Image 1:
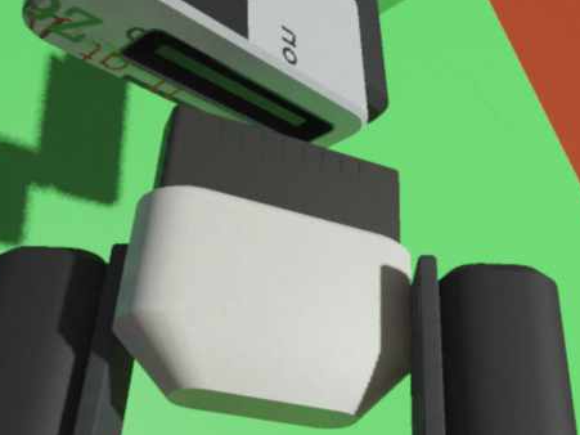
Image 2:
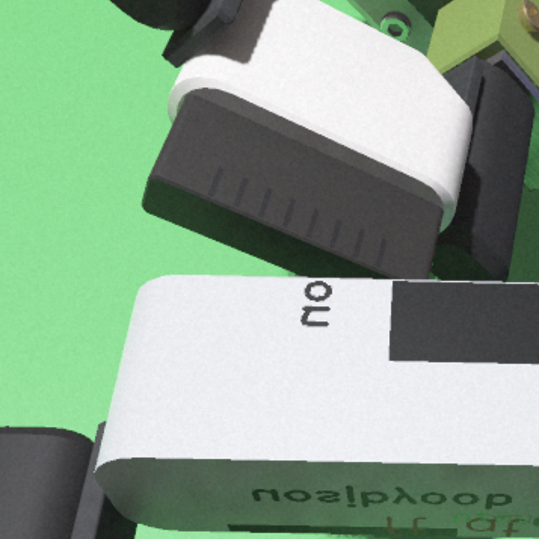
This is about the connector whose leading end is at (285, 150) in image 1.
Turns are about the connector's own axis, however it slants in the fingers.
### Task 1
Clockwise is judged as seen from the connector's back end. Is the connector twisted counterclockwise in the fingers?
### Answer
no
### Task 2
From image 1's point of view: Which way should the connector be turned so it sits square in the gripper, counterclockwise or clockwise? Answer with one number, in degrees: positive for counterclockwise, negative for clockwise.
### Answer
23.4
